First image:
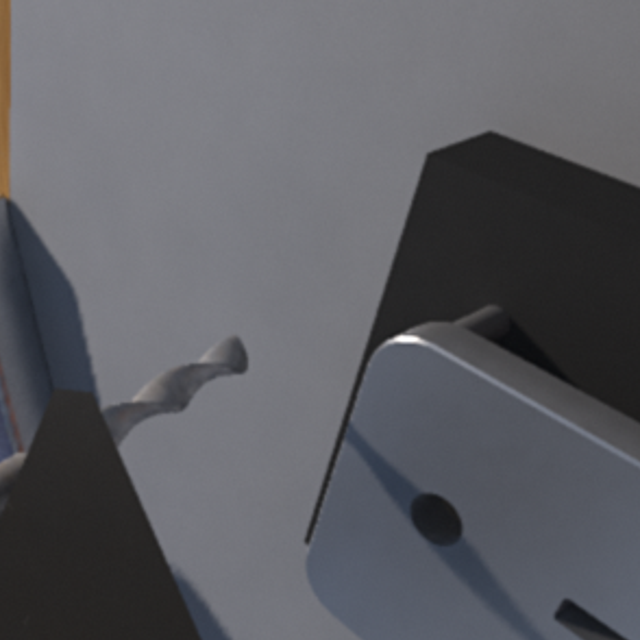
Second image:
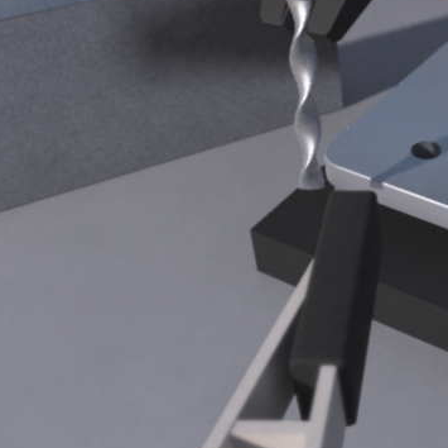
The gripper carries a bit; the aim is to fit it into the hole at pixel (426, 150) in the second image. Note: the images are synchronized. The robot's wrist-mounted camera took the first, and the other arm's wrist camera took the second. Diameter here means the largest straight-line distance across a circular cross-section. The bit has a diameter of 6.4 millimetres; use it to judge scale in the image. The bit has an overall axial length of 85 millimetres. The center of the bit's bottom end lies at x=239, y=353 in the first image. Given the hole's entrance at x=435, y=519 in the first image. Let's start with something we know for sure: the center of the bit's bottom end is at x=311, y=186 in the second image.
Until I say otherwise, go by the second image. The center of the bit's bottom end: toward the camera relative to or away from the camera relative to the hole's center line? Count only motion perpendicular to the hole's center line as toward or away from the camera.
toward
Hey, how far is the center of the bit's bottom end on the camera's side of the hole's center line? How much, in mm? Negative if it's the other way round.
23
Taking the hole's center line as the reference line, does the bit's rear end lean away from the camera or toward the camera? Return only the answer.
away
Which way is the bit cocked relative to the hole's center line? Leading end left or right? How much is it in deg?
left, 1.9°
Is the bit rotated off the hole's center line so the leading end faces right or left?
left
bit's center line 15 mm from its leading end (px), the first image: x=181, y=386
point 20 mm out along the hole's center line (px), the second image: x=425, y=86
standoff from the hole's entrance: 7 mm
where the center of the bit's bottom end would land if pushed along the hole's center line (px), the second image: x=314, y=209
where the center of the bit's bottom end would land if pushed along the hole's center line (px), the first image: x=271, y=338
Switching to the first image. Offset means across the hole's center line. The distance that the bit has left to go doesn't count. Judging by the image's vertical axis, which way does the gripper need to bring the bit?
Down
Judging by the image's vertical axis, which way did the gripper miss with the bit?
Up
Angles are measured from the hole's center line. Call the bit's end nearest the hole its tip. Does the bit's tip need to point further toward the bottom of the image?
Yes
